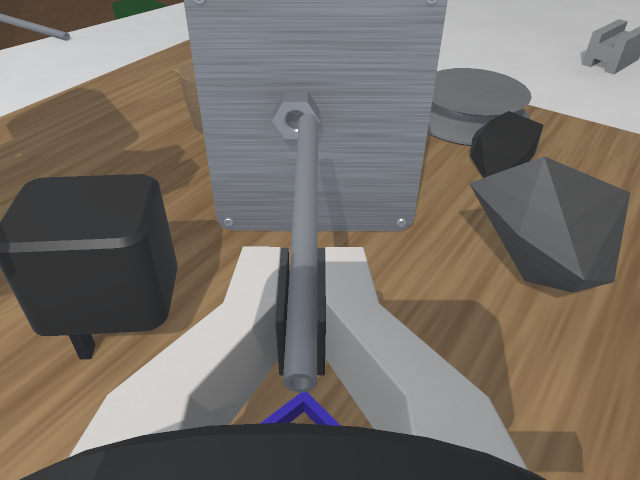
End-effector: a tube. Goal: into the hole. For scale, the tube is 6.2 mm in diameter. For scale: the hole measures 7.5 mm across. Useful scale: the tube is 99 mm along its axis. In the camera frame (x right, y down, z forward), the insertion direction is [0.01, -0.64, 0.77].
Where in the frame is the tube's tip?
[308, 122]
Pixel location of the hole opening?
[295, 120]
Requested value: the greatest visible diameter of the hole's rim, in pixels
20 px
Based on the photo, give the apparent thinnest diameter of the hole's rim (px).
18 px
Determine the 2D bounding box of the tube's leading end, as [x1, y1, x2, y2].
[298, 113, 317, 130]
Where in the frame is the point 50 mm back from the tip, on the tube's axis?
[305, 217]
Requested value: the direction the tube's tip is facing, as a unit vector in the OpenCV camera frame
[0.01, -0.64, 0.77]
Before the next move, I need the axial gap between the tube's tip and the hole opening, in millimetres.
21.2 mm
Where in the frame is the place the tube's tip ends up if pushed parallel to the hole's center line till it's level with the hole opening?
[309, 93]
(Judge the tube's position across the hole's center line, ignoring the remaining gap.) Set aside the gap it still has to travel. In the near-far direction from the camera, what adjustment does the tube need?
Move it farther from the camera.
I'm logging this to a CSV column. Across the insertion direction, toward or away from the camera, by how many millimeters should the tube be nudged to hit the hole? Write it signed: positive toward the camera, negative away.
-11.1
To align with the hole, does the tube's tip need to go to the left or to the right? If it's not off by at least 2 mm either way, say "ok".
left
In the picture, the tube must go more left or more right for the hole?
More left
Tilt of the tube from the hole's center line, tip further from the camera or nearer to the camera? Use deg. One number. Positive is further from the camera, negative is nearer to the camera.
0.0
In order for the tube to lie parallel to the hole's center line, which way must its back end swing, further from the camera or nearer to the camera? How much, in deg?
0.0 degrees
